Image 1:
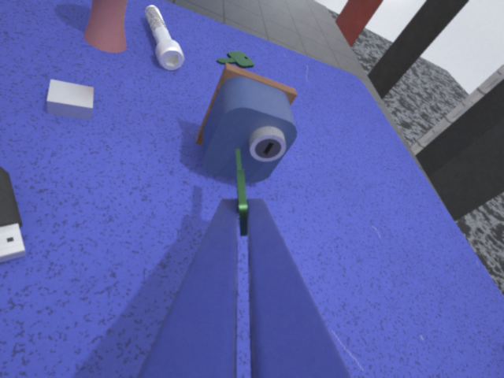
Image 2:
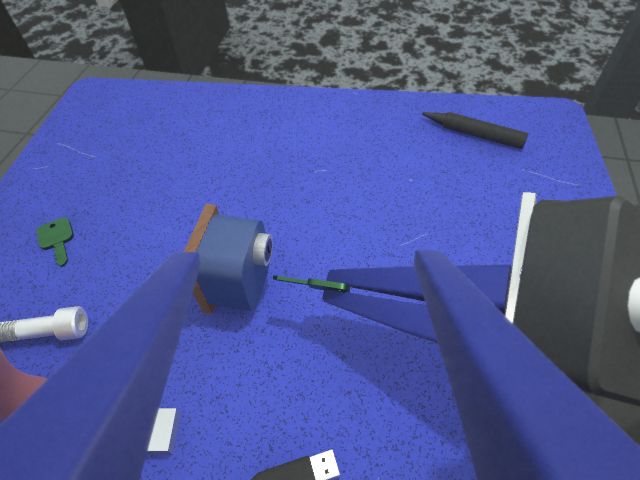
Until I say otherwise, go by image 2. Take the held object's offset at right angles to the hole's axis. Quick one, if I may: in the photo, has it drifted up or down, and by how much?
Down, 14.7 mm

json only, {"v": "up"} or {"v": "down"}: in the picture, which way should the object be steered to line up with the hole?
{"v": "up"}

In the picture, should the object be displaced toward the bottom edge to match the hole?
No

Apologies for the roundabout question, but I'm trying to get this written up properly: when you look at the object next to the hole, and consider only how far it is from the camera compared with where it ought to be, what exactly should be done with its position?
Move it farther from the camera

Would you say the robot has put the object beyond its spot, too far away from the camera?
No
